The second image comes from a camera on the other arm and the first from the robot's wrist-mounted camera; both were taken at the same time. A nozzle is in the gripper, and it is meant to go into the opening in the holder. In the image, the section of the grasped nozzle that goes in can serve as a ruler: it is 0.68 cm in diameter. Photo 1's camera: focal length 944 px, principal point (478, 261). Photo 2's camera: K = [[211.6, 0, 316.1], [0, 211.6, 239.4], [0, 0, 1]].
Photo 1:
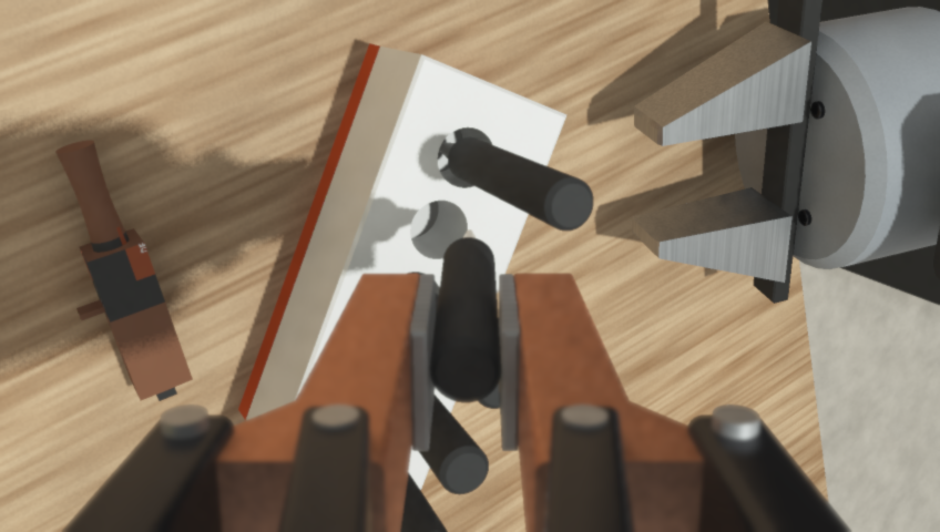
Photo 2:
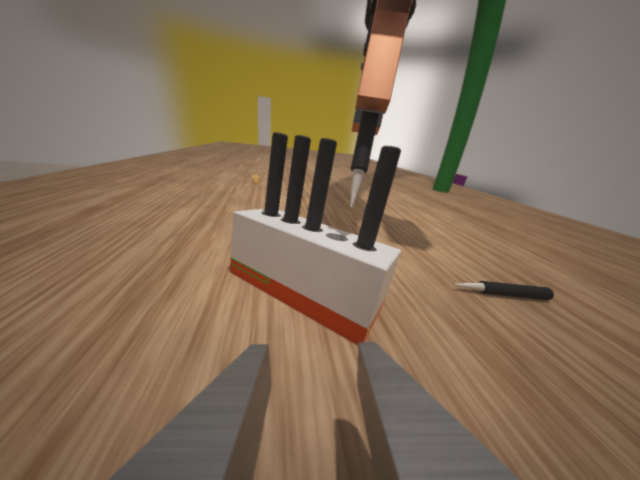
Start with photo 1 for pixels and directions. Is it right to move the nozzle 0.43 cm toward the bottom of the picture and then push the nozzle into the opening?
Not yet. Swing the nozzle's back end 22 degrees right, pivoting on its tip. Then make that move, and guide it straight in.
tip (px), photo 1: (469, 232)
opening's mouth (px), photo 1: (439, 229)
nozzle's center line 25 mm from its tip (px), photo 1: (468, 266)
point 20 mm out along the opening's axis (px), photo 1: (469, 251)
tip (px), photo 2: (351, 206)
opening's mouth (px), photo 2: (336, 237)
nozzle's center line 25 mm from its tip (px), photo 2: (359, 165)
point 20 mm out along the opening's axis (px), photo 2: (344, 205)
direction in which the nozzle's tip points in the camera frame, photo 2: [-0.21, 0.98, -0.05]
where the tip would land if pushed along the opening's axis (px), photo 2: (343, 238)
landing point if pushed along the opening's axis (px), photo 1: (439, 212)
